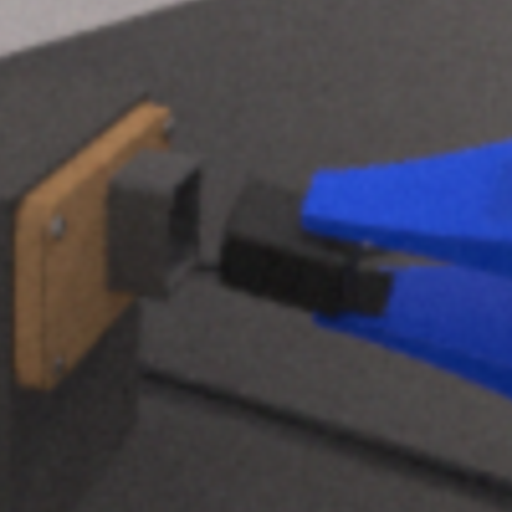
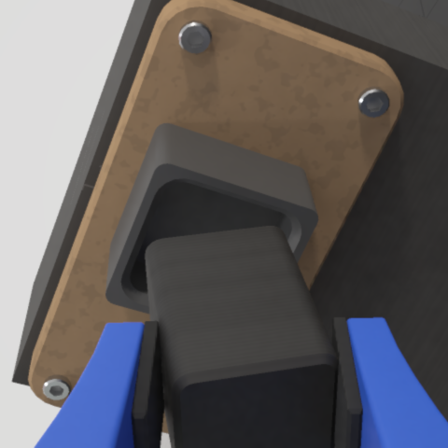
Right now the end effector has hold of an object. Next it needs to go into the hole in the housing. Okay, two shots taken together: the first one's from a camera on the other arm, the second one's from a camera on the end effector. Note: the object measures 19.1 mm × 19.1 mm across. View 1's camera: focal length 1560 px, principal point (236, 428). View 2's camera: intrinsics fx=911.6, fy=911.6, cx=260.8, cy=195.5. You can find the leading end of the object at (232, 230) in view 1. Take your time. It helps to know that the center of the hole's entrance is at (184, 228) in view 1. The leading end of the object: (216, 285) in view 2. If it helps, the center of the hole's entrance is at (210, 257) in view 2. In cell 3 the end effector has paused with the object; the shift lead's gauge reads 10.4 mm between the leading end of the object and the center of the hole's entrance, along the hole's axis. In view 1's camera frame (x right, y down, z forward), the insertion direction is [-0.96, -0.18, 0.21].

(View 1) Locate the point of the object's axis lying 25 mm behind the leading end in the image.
(342, 262)

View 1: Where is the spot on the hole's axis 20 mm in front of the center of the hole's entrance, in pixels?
(272, 242)

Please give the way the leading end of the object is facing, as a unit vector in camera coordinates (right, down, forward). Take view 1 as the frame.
[-0.95, -0.29, 0.14]

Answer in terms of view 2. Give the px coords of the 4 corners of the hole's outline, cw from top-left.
(169, 180), (299, 222), (247, 327), (123, 292)

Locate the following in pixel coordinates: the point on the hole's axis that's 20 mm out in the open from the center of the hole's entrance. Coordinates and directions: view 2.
(217, 340)

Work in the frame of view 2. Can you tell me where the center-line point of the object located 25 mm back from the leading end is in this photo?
(253, 414)

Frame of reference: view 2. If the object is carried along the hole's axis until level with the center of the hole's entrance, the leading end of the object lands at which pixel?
(212, 245)

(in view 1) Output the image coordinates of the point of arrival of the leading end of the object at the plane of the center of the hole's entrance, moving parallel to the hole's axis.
(187, 223)

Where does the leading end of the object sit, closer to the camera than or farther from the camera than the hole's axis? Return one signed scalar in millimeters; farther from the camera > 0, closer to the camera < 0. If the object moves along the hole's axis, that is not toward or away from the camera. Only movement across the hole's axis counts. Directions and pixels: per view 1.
2

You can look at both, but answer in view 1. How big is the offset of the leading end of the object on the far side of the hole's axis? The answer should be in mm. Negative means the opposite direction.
2

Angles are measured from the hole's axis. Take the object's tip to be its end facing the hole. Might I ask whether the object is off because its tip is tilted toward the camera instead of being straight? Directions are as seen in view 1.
Yes

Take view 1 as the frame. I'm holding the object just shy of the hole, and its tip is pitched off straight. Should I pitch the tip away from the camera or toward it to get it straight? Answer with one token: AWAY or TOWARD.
AWAY

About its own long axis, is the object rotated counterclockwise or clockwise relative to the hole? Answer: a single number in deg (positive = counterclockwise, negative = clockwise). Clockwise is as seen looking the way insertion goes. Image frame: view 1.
22.9

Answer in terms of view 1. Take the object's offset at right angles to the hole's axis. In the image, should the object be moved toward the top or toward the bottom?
Bottom

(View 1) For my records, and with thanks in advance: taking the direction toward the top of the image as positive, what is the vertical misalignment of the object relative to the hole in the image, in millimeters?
+1 mm

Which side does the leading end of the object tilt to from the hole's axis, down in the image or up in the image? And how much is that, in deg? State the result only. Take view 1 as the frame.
up, 7.1 degrees

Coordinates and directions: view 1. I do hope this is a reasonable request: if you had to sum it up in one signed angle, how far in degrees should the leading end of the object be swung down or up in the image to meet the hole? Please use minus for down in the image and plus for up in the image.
-7.1°
